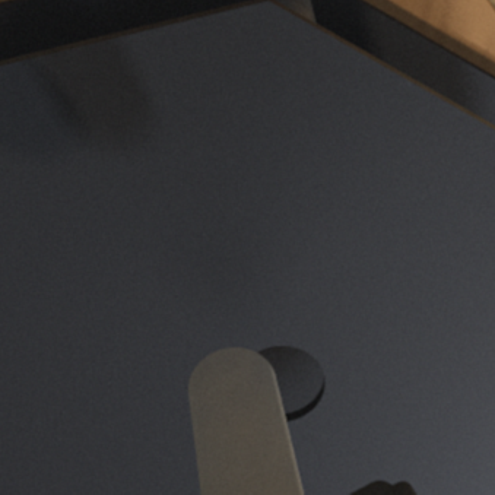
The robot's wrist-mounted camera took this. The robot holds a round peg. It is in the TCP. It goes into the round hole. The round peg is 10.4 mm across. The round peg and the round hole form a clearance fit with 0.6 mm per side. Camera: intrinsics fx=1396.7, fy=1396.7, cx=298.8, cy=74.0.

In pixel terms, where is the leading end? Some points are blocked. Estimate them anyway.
(232, 386)
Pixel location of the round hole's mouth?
(280, 384)
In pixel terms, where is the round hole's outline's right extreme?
(325, 380)
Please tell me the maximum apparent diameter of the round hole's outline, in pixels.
90 px
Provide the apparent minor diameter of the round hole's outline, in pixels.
76 px
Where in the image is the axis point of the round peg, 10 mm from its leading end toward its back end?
(241, 433)
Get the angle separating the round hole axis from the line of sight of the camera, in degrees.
34°
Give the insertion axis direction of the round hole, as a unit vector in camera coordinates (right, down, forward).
[-0.07, -0.36, 0.93]
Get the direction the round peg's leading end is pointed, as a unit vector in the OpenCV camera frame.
[-0.14, -0.32, 0.94]
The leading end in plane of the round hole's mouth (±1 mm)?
No
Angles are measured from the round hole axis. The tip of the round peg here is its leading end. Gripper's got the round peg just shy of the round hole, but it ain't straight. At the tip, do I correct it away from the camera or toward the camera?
Toward
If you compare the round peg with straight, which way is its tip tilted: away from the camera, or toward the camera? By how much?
Away from the camera, 2 degrees
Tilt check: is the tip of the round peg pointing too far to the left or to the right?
left
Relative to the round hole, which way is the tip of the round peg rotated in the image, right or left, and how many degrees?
Left, 4 degrees
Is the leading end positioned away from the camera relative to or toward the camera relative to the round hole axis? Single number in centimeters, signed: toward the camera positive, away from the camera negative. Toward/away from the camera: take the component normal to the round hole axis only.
+0.9
